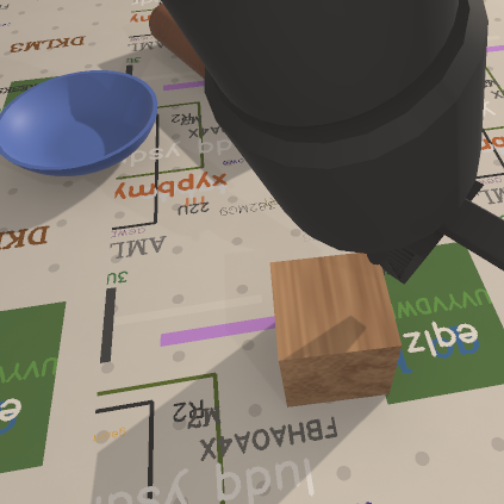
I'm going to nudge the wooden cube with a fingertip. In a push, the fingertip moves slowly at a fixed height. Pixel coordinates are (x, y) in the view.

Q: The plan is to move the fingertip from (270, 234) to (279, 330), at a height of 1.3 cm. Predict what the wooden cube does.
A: It slides, and turns counterclockwise by about 40° (seen from above).
